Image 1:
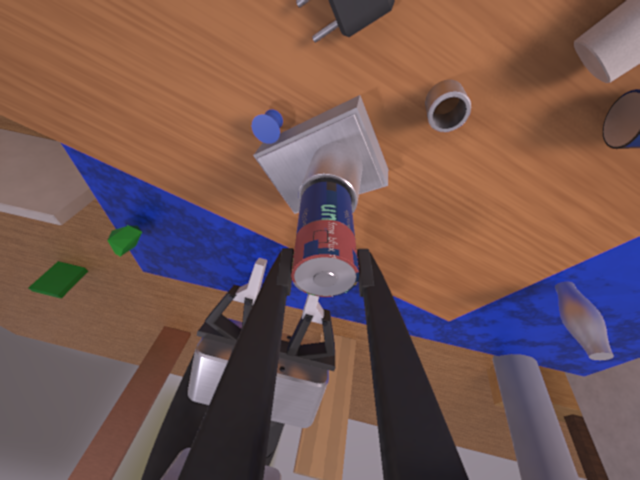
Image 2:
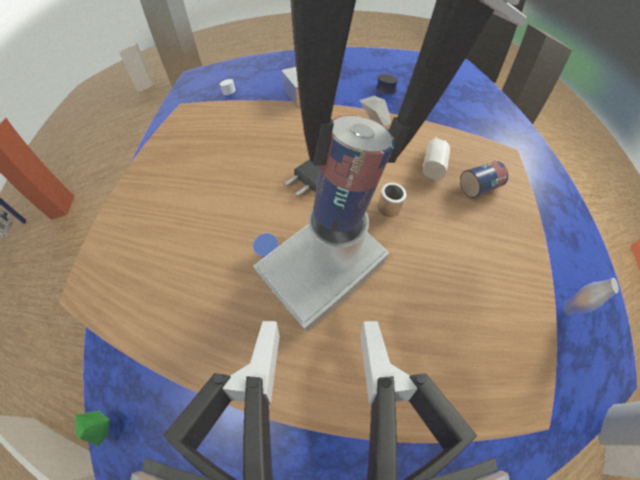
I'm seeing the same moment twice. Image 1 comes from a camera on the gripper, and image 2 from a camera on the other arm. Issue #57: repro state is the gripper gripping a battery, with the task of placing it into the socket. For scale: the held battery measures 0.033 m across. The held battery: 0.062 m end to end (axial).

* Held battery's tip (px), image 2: (338,211)
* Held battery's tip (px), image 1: (325,203)

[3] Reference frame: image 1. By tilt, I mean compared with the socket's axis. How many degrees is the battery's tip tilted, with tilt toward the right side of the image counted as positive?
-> -9.1°

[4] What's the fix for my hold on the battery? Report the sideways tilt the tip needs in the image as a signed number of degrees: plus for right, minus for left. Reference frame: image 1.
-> 9.1°
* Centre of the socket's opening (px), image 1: (327,200)
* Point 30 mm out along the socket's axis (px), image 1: (318,230)

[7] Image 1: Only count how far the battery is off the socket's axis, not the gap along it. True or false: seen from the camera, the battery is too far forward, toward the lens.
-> True
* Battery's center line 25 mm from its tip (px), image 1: (325,228)
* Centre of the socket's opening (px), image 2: (338,219)
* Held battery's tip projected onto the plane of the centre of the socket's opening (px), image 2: (337,216)
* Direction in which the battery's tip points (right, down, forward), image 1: [0.02, -0.69, 0.72]

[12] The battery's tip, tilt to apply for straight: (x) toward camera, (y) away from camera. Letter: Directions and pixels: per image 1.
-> x

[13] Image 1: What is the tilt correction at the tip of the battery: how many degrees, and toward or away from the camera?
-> 4.4° toward the camera
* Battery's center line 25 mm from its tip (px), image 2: (346,183)
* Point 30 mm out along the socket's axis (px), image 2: (340,191)
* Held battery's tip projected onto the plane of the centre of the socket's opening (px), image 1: (327,197)

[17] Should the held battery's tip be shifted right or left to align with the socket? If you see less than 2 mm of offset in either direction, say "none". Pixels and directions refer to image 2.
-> none

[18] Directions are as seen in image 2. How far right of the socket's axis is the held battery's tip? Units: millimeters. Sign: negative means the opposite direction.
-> -1
